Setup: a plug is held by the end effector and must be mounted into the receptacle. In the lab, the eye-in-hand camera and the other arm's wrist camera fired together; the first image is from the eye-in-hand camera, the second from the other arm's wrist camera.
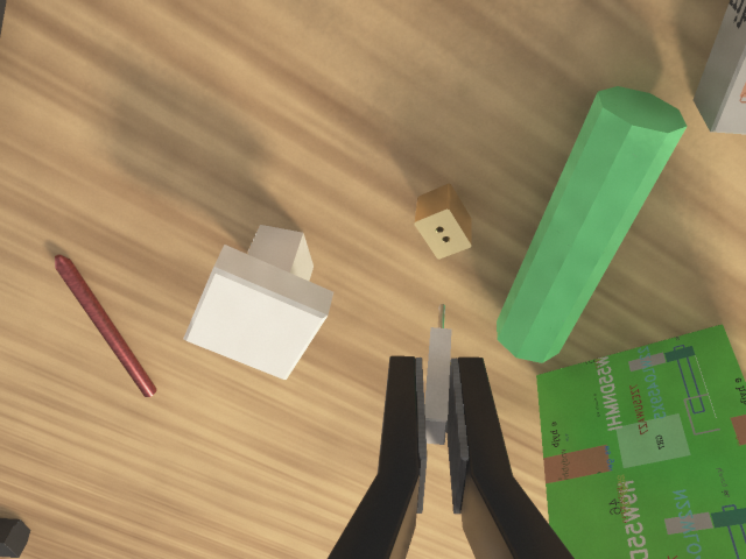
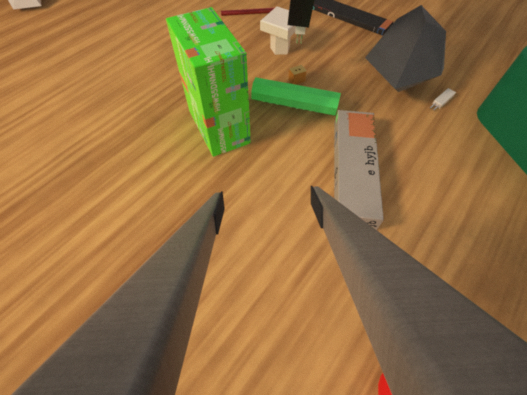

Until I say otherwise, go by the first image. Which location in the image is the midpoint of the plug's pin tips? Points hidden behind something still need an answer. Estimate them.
(441, 311)
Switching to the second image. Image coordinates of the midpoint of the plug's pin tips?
(298, 43)
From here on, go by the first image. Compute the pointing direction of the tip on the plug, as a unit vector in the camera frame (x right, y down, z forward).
[0.12, -0.66, 0.74]
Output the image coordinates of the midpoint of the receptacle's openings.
(443, 234)
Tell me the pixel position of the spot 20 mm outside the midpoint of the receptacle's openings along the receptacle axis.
(439, 286)
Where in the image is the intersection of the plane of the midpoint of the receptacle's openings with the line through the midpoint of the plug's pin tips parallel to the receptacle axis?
(446, 240)
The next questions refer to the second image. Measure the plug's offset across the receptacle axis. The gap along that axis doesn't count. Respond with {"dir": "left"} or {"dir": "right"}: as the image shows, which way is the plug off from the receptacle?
{"dir": "left"}
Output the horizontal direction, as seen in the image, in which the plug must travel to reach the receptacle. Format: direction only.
right
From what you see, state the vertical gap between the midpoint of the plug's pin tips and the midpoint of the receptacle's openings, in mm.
26.7
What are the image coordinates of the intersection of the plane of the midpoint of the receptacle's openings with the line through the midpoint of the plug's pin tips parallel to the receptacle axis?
(296, 70)
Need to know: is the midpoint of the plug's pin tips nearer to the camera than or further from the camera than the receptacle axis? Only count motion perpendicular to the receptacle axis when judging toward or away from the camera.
Nearer
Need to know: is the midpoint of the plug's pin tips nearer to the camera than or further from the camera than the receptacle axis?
Nearer
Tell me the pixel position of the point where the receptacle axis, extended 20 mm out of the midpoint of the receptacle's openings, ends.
(300, 49)
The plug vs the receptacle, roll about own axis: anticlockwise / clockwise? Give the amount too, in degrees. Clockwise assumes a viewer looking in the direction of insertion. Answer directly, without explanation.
31° clockwise
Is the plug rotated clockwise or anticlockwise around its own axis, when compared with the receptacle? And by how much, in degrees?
31° clockwise
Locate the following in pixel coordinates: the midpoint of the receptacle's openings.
(297, 69)
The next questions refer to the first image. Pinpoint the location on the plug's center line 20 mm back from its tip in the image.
(437, 378)
